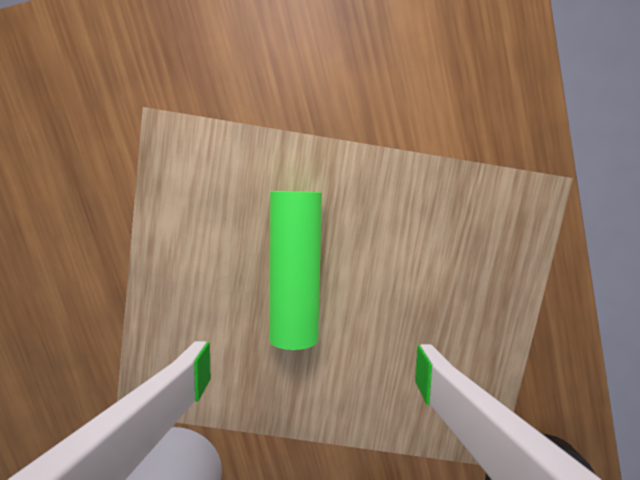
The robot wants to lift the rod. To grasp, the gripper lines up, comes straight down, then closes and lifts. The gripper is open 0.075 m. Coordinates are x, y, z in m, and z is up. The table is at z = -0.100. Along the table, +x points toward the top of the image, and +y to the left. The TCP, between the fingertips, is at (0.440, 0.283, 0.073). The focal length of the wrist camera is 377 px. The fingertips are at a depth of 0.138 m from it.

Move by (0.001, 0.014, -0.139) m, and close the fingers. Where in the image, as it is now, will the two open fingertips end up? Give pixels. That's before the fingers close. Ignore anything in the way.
(243, 270) and (346, 272)

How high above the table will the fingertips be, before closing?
0.034 m

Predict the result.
It slips out of the fingers as they lift.

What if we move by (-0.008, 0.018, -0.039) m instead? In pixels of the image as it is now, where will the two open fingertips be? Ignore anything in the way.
(197, 338) and (356, 341)

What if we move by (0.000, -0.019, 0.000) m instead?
(263, 360) and (468, 363)

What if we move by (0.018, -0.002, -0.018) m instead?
(225, 296) and (409, 299)

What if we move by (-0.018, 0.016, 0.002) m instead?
(167, 409) and (371, 412)

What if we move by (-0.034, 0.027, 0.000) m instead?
(143, 445) and (342, 447)

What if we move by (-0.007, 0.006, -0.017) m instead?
(208, 357) and (391, 359)

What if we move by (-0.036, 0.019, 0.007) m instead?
(156, 464) and (364, 466)
